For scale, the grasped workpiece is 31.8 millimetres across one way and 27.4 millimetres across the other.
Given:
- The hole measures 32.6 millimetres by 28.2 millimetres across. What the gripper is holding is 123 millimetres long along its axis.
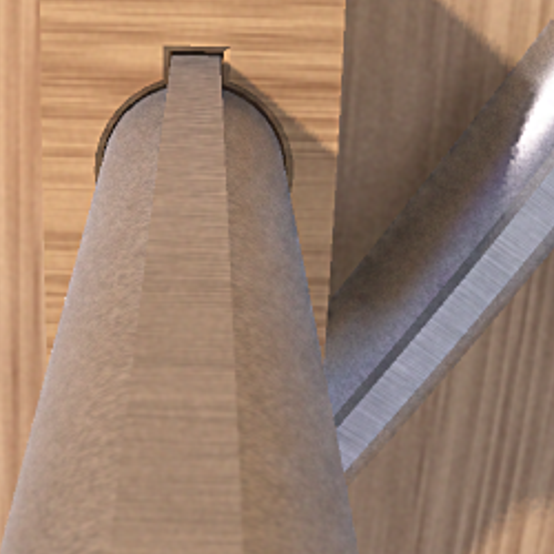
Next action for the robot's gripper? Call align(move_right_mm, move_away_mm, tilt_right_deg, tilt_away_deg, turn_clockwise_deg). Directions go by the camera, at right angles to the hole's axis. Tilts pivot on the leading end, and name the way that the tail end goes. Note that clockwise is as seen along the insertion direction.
align(0.1, 0.0, 0, 0, 0)
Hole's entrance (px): [194, 172]
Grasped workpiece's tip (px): [193, 172]
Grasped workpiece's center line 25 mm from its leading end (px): [191, 231]
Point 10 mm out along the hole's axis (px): [193, 193]
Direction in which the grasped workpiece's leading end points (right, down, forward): [0.01, -0.30, 0.96]
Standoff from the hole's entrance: 0 mm
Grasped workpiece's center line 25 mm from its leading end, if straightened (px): [191, 231]
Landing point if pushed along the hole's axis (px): [193, 172]
